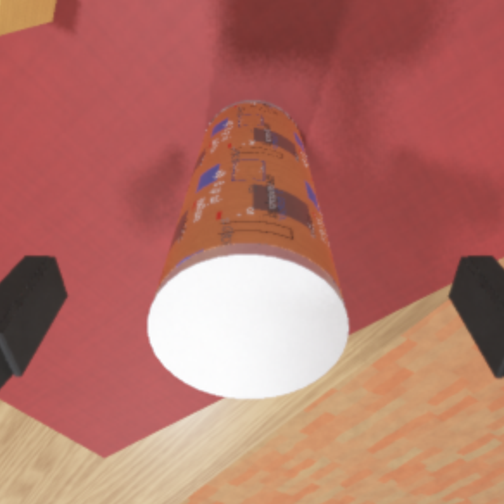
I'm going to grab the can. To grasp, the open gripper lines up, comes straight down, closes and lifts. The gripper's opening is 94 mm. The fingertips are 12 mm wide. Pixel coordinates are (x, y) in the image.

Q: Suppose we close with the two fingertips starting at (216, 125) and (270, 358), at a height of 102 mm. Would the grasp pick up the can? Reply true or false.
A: true
